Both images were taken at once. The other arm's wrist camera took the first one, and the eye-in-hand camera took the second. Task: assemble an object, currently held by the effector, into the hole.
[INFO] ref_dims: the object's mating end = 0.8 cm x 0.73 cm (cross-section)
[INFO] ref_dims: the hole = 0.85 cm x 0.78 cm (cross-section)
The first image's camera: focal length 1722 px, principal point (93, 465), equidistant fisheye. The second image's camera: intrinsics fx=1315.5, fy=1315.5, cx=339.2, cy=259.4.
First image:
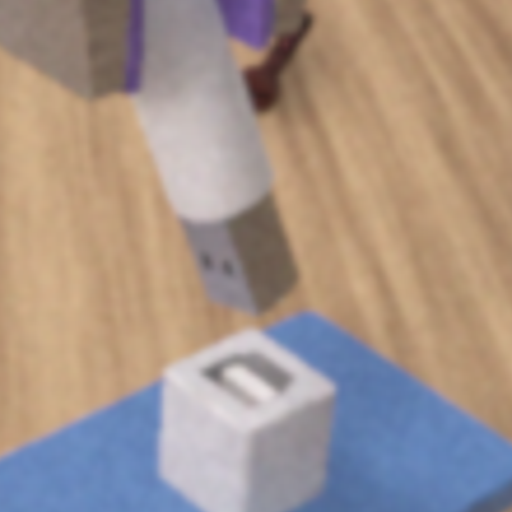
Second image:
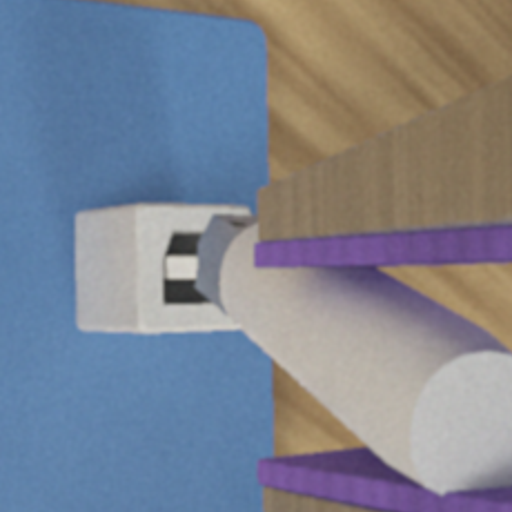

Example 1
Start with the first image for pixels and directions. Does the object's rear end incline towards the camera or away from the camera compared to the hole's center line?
away

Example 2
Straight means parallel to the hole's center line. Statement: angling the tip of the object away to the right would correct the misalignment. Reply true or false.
false

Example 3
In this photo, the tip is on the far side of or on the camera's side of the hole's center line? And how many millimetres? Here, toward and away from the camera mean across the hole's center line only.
far side, 2 mm
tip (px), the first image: (259, 291)
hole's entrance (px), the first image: (250, 376)
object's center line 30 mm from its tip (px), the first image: (168, 36)
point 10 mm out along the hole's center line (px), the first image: (257, 299)
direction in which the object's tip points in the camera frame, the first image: [0.33, 0.76, 0.55]
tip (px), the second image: (236, 250)
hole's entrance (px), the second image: (198, 267)
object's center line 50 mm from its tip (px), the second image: (451, 406)
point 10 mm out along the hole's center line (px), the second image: (250, 265)
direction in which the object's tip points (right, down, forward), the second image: [-0.34, -0.20, 0.92]
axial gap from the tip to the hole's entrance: 10 mm
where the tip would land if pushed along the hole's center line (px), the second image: (187, 253)
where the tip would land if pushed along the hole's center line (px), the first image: (252, 366)

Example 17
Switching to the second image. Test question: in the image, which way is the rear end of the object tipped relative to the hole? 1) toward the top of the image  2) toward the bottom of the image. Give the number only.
2

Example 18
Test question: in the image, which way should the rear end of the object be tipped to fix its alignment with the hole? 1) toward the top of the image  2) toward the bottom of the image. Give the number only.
1

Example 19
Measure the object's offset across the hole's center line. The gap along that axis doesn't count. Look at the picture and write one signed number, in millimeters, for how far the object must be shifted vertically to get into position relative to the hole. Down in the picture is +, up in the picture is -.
+1 mm

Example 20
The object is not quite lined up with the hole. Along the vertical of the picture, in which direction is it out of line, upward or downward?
Upward
